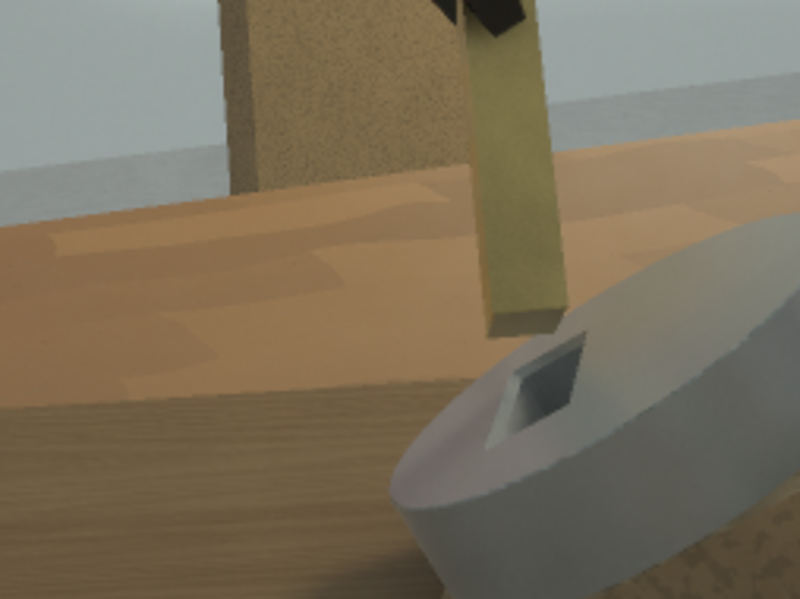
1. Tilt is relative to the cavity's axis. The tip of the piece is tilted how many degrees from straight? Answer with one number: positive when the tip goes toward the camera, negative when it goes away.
+19°
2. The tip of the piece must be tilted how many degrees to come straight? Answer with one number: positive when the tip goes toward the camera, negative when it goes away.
-19°
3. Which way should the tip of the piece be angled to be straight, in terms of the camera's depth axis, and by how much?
Away from the camera, 19°
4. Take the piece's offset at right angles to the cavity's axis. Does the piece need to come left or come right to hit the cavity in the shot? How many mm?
Left, 4.8 mm
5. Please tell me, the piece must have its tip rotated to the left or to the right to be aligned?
To the right.
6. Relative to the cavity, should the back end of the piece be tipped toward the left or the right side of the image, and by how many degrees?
Toward the left side, 27 degrees
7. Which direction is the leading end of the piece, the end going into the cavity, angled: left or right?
left
